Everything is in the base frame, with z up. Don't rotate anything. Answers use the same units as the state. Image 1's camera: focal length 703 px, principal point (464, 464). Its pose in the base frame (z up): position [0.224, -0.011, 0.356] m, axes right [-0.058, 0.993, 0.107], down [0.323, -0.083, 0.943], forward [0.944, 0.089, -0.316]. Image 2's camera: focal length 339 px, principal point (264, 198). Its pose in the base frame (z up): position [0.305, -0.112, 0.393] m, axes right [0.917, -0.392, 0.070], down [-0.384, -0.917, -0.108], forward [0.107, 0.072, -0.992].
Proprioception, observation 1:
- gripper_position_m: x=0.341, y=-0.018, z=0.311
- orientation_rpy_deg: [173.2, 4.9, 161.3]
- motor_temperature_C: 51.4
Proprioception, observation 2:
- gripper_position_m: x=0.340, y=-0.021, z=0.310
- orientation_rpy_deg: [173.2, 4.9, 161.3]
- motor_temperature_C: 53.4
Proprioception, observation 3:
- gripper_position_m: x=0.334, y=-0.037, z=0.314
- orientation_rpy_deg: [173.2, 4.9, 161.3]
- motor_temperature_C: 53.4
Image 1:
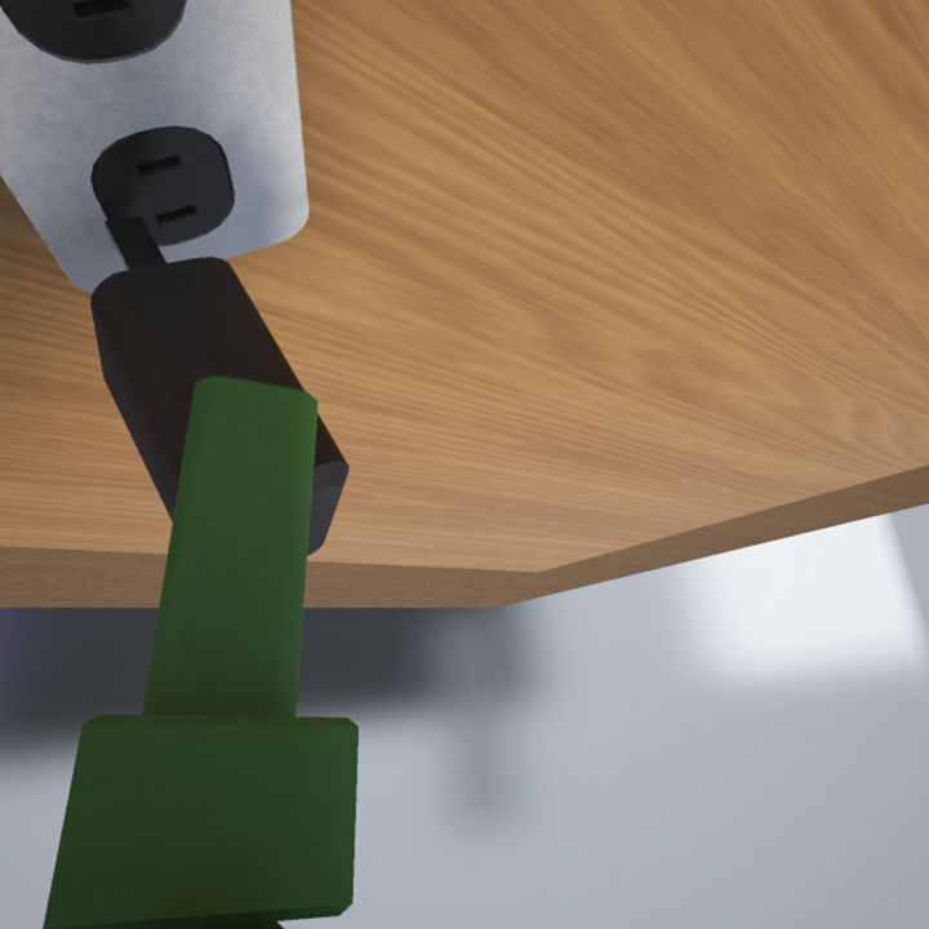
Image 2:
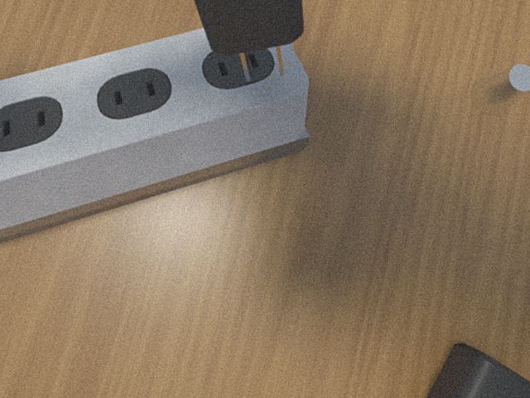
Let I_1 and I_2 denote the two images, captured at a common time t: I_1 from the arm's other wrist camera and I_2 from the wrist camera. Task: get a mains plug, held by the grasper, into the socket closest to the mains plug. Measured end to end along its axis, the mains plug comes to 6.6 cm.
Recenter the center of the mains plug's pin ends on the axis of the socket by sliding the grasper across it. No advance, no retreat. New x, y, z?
x=0.327, y=-0.026, z=0.310
